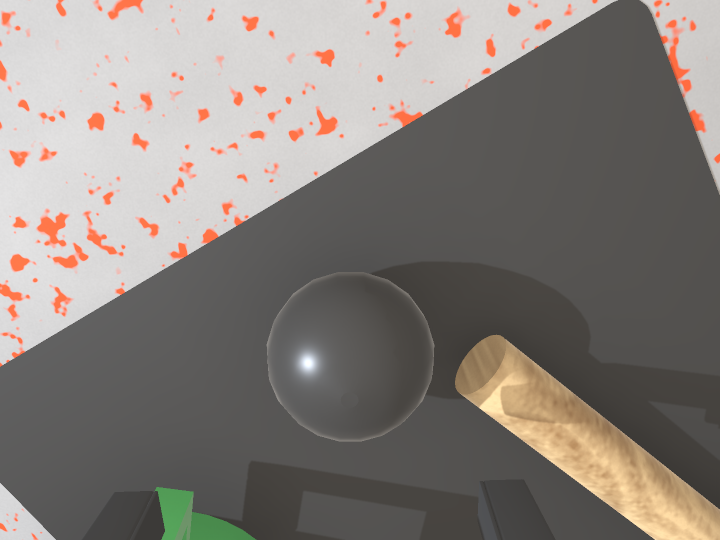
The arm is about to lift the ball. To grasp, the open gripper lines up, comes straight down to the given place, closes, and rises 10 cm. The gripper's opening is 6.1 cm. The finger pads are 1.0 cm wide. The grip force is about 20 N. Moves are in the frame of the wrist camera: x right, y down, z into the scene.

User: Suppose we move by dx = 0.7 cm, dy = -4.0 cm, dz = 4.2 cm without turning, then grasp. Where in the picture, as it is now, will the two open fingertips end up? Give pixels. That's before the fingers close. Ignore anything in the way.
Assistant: (244, 293) and (470, 286)

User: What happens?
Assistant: A finger catches its edge, and pushes it aside.

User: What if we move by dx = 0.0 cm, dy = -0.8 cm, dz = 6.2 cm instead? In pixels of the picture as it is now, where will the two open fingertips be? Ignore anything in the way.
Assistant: (235, 394) and (435, 388)

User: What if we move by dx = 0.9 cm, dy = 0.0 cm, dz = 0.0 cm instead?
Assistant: (206, 510) and (523, 501)

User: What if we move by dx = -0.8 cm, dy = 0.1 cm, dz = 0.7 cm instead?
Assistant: (134, 499) and (430, 490)
